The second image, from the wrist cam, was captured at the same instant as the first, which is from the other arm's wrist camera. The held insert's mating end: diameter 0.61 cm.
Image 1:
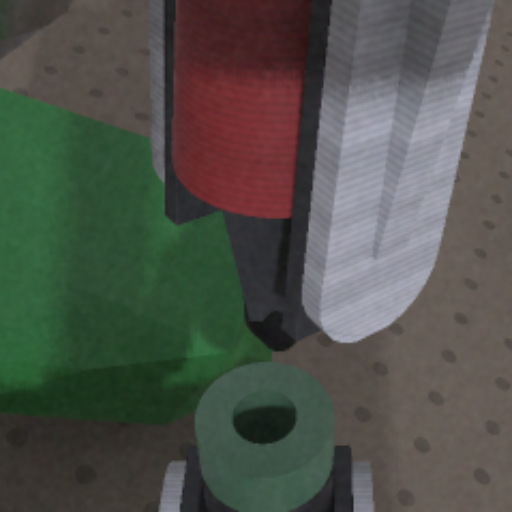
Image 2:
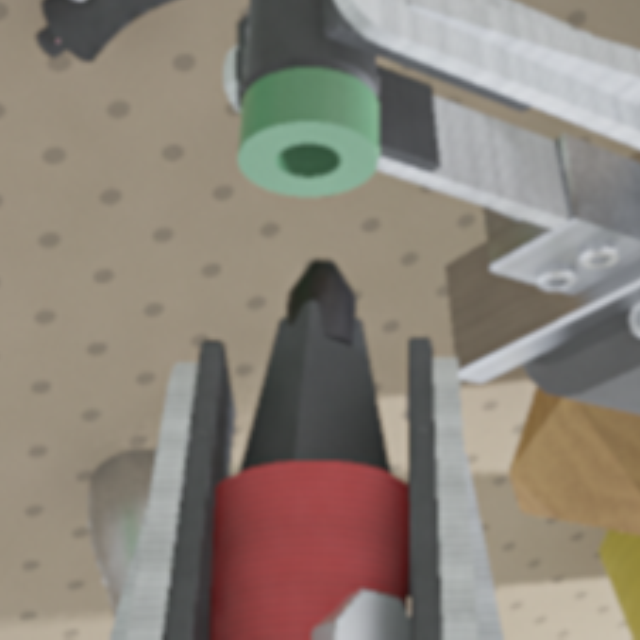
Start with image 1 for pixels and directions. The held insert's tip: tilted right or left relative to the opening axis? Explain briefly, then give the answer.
Tip at x=279, y=340
30 mm back along its center line: x=277, y=40
If it were straight, that would be at x=266, y=49
The difference has a component of 12.3 px right
At about 14.37 px/mm, that's 12.3 / 14.37 = 0.9 mm
Its rear end leans asin(0.9 / 30) = 2° that way, so its tip points left
So: left
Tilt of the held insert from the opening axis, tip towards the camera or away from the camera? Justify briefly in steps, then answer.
If it were straight, the held insert would be seen about 41° from end-on
It's seen about 44° from end-on
Its rear end leans 44 - 41 = 3° away from the camera, so its tip points towards the camera
So: towards
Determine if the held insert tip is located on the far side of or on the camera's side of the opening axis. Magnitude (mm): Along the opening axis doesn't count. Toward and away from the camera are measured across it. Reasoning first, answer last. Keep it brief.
Image 1: tip at x=279, y=340, opening at x=264, y=416
Image 2: tip at x=322, y=265, opening at x=308, y=160
Let g be the gap along the axis, d the offset away from image 1's camera, and s the offset to the right in image 1
s ≈ 1.8 mm
In image 1 it looks 6.4 mm out along the axis: 0.6 g + 0.8 d - 0.01 s = 6.4
In image 2 it looks 9.4 mm out along the axis: 0.85 g - 0.26 d - 0.46 s = 9.4
Solving: g = 11.8 mm, d = -0.8 mm
So: camera's side, 0.8 mm
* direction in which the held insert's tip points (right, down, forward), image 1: [-0.02, 0.81, 0.58]
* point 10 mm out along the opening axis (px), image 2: x=306, y=254
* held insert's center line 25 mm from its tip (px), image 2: x=311, y=562
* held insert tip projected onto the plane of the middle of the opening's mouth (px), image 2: x=324, y=154
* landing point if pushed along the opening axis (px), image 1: x=283, y=421
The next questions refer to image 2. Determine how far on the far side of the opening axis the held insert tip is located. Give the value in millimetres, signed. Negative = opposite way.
-1.2
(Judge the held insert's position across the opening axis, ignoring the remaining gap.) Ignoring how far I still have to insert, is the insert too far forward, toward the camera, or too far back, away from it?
It's too far forward.
